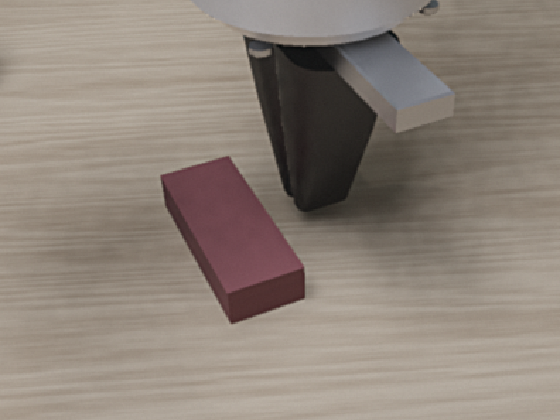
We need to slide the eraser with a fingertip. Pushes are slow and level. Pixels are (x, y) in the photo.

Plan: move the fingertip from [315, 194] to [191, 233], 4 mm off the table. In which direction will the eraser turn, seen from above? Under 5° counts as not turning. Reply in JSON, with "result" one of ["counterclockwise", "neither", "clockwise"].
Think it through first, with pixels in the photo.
In the photo, it goes mostly left.
The center of mass is at [229, 234]. Projected to the push's height, it's at [230, 238].
The push's line passes above the center of mass.
Pushing left, above the center of mass, turns it counterclockwise.
Answer: {"result": "counterclockwise"}
